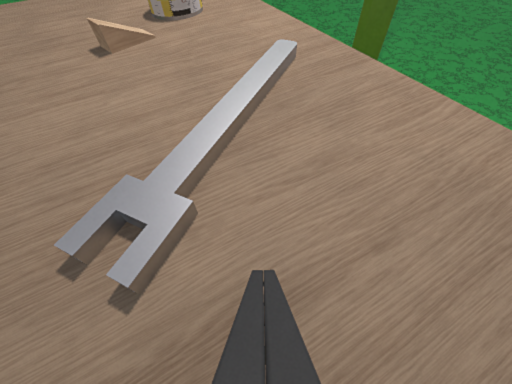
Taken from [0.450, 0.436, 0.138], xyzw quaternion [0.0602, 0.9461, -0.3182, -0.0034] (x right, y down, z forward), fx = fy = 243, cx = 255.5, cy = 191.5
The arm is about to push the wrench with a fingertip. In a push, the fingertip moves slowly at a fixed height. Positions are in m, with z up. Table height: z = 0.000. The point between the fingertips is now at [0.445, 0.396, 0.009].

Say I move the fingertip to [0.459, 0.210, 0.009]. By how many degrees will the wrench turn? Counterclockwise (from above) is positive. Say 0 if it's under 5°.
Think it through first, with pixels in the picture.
The push goes from [263, 279] to [223, 89].
In the picture, it goes mostly up.
The center of mass is at [220, 126].
The push's line passes right of the center of mass.
Pushing up, right of the center of mass, turns it counterclockwise.
Answer: 10

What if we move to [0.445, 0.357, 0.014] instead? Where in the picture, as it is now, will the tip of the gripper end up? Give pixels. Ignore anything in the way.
[254, 211]

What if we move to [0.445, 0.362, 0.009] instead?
[255, 222]

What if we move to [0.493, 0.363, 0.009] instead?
[175, 233]

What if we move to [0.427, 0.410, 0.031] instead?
[311, 291]
